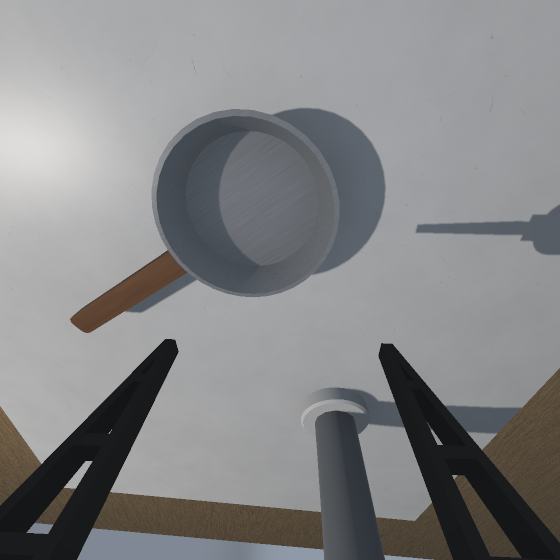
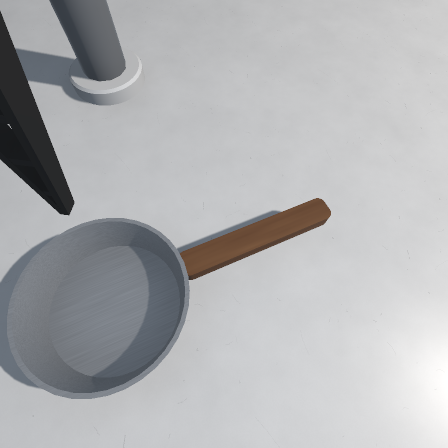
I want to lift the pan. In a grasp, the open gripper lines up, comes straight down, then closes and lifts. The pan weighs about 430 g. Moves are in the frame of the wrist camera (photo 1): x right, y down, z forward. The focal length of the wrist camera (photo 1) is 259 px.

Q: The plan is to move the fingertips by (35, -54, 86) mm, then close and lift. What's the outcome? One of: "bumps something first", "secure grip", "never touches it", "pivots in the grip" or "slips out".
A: never touches it

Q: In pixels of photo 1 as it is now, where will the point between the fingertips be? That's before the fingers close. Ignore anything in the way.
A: (325, 244)

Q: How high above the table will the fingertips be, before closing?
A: 42 mm

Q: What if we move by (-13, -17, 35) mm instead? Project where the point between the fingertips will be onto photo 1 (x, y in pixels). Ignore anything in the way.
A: (254, 299)

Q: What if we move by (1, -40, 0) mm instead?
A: (278, 250)

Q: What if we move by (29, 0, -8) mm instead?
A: (353, 352)

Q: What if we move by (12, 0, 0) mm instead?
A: (306, 347)
